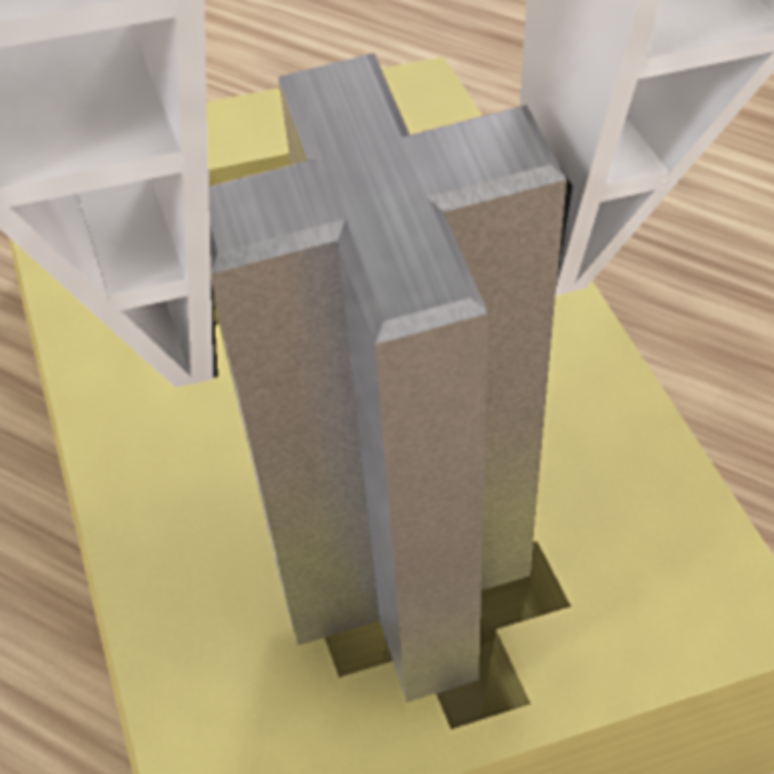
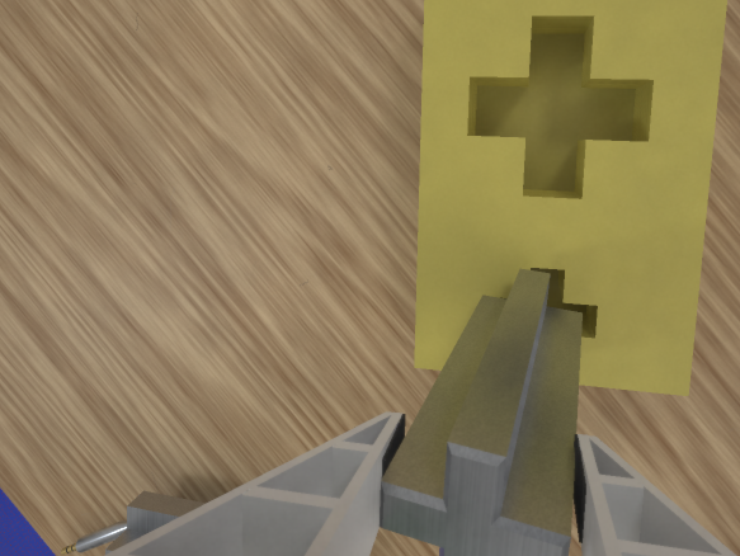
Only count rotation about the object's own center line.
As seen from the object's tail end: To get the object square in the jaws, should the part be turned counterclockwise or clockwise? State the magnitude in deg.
Counterclockwise, 3°
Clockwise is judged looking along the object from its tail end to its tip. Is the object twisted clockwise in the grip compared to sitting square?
Yes
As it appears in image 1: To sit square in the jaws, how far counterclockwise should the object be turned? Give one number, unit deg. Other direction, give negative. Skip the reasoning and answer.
3
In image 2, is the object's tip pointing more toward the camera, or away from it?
Away
